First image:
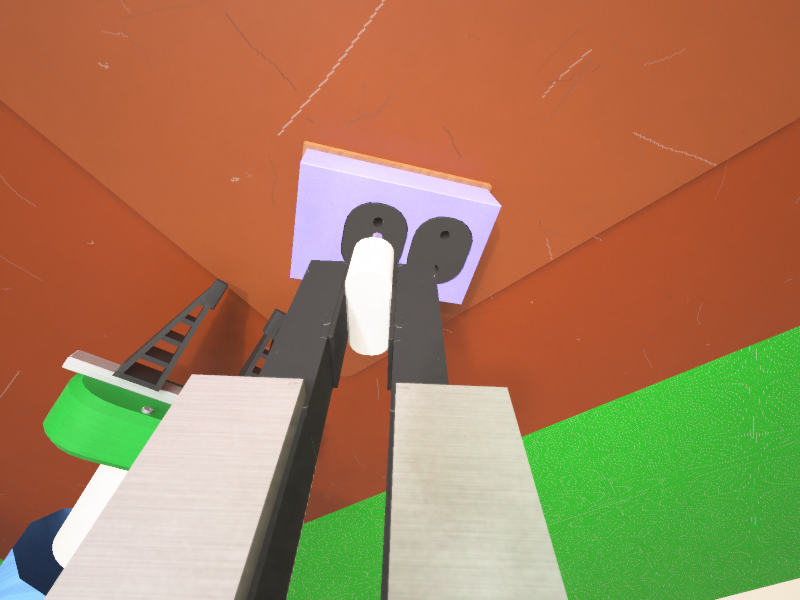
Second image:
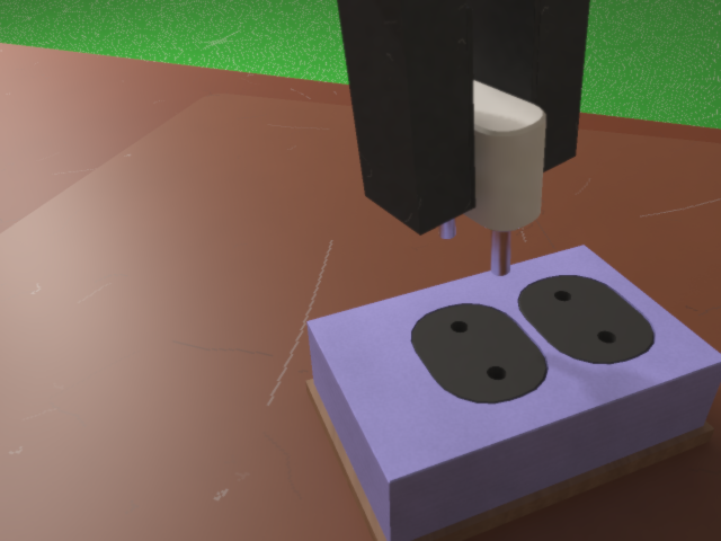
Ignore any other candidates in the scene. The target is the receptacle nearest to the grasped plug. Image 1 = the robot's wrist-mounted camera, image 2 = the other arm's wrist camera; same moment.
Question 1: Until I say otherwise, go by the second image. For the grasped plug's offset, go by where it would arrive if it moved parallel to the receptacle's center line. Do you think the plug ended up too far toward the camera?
No

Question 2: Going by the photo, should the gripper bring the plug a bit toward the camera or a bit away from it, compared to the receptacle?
A bit toward the camera, 4.0 mm.

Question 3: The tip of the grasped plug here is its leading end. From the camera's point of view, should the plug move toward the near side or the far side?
Toward the near side.

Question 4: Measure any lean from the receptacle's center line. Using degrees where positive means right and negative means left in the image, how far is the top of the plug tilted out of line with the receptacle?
-4°

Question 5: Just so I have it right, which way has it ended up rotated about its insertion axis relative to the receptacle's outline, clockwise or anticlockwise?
Anticlockwise

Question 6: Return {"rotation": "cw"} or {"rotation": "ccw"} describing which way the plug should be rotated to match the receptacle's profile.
{"rotation": "cw"}

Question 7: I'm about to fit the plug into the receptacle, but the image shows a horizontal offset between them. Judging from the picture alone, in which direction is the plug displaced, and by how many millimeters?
Left, 3.0 mm.

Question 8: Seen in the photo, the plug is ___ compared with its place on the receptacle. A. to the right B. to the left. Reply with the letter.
B

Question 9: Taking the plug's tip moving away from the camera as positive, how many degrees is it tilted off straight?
4°
